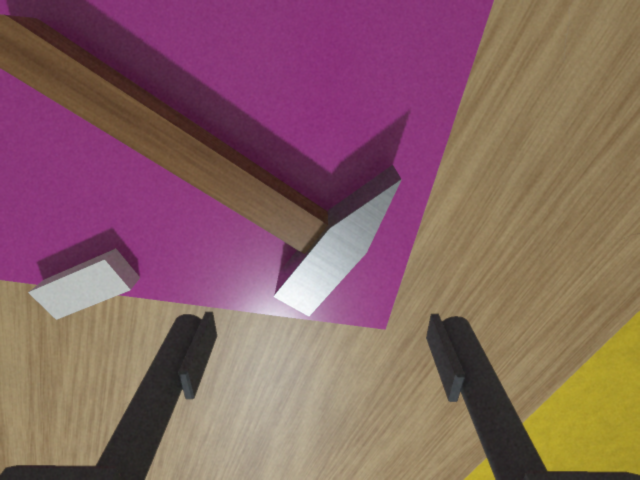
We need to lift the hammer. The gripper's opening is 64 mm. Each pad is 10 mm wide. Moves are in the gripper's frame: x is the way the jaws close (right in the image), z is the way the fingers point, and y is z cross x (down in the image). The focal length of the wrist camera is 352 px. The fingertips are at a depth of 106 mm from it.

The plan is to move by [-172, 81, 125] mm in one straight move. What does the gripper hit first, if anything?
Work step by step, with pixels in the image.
Path of the gripper's tip: [321, 324] to [84, 288]
Height above the table: 103 mm to -22 mm
After 164 mm, a finger hits the eraser at [64, 299].
Answer: The eraser
